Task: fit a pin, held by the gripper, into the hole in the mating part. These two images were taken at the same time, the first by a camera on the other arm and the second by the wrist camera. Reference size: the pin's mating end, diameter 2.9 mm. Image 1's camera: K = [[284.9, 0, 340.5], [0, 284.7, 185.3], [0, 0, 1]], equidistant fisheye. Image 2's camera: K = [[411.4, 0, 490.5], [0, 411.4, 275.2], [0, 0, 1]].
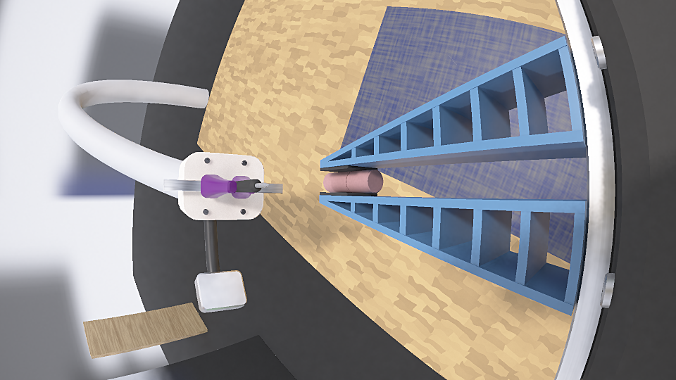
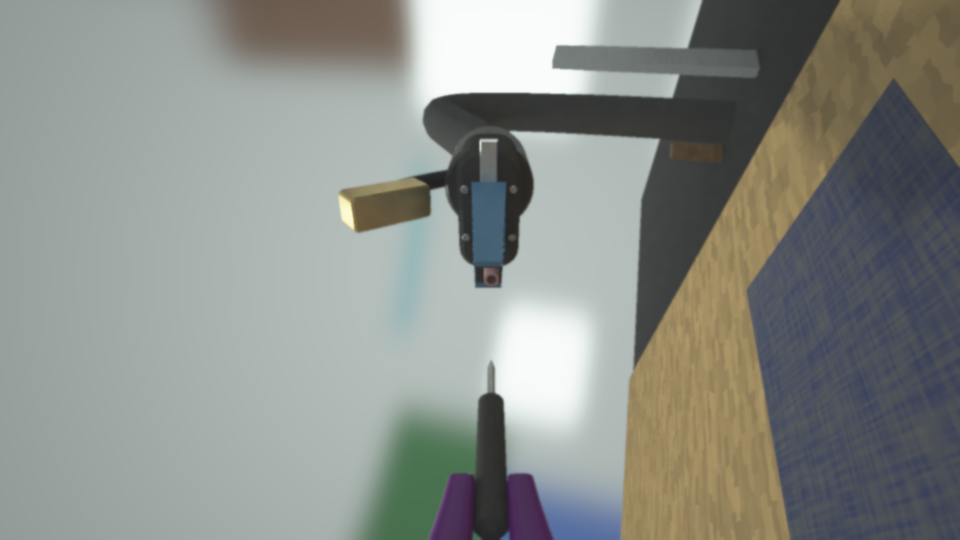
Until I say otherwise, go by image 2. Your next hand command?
It's lined up and straight, so slide it straight in.
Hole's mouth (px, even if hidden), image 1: (330, 182)
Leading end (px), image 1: (268, 184)
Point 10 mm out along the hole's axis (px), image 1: (316, 183)
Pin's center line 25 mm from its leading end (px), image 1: (253, 185)
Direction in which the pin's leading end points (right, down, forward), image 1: [0.61, -0.02, -0.79]
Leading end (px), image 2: (491, 360)
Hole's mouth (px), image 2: (491, 279)
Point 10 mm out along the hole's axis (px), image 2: (491, 290)
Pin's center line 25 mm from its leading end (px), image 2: (491, 414)
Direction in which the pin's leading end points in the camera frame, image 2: [0.00, -0.47, 0.88]
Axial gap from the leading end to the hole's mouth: 58.8 mm
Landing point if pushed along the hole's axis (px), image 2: (491, 279)
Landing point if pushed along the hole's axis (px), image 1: (330, 183)
